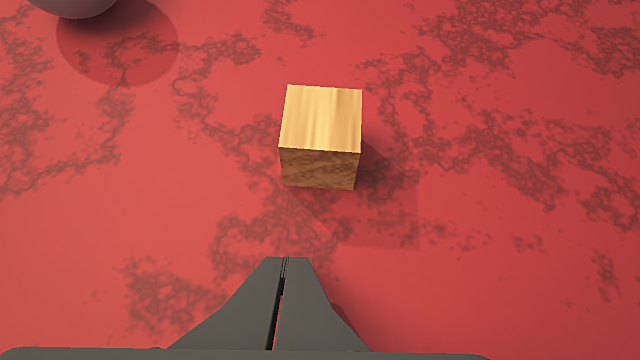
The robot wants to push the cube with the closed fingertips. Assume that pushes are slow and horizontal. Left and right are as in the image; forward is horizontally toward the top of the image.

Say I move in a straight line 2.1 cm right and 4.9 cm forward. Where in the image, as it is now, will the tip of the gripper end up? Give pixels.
(341, 151)

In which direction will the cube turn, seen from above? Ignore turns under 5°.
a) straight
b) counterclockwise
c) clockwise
b

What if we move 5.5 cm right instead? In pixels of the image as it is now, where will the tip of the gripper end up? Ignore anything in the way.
(435, 265)

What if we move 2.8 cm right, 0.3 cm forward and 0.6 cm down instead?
(362, 262)

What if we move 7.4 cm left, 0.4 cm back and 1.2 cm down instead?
(95, 281)

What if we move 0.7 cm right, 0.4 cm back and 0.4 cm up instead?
(305, 271)
